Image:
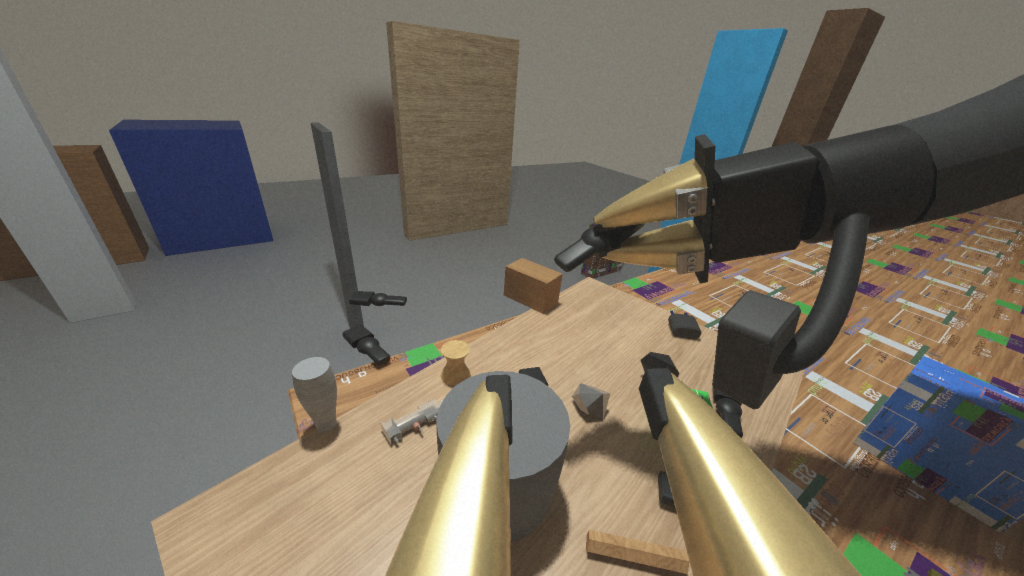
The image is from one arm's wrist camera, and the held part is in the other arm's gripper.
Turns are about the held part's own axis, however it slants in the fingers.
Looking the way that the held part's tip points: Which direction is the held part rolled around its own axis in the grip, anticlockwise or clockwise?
Anticlockwise
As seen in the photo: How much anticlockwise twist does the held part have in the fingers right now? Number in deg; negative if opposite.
-13
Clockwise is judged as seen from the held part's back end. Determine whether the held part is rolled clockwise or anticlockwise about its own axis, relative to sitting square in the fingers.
Anticlockwise
